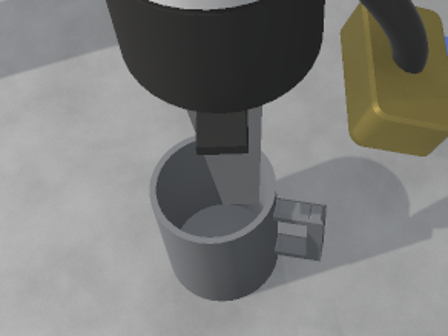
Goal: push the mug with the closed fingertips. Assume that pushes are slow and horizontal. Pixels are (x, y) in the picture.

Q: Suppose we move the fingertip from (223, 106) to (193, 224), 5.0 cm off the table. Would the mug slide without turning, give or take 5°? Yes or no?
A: No
